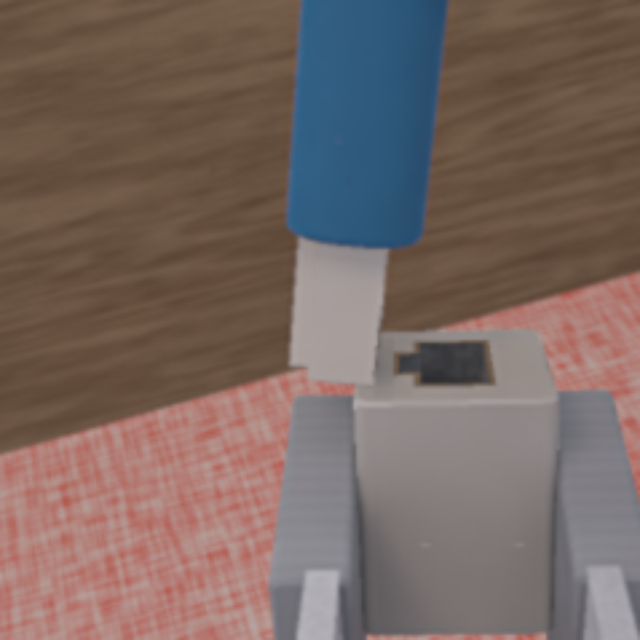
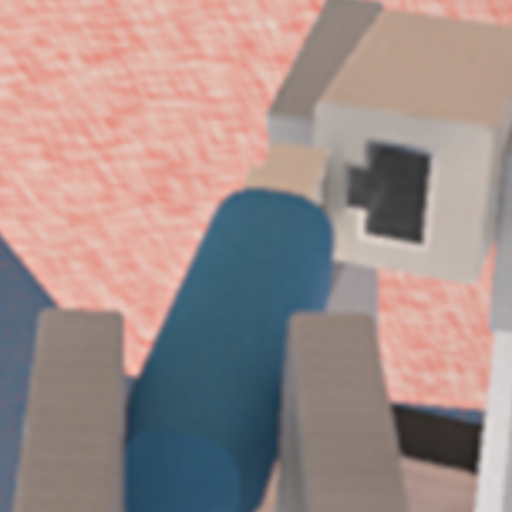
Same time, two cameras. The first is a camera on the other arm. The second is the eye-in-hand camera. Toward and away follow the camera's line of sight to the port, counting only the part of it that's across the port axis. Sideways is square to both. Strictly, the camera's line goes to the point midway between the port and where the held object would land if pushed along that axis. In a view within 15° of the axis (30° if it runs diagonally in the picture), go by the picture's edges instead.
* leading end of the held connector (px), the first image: (344, 363)
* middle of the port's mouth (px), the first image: (453, 362)
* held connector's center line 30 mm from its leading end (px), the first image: (369, 75)
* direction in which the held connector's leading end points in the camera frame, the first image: [-0.09, 0.93, 0.35]
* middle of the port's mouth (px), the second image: (397, 195)
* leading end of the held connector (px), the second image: (298, 188)
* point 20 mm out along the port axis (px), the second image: (347, 286)
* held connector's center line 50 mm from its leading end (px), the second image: (194, 455)
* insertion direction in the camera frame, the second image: [0.40, -0.52, 0.75]
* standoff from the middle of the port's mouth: 0.6 mm
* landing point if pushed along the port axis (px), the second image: (299, 186)
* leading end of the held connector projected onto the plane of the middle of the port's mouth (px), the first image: (344, 368)

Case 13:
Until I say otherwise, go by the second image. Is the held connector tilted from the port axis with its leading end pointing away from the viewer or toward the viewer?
away

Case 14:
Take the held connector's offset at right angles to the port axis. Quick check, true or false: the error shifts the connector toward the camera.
False

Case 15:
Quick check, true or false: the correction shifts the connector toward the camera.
True

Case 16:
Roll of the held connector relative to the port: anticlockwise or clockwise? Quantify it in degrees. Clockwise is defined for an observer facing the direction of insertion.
clockwise, 1°

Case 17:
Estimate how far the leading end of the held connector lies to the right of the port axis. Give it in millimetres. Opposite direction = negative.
-10.1

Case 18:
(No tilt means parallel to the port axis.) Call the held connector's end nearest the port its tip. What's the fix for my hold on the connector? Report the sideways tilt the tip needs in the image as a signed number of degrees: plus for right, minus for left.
6°

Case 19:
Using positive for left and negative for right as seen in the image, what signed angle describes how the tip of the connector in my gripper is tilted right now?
6°

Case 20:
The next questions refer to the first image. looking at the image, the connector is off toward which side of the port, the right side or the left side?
the left side

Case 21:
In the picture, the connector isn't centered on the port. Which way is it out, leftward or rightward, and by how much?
Leftward, 11.5 mm
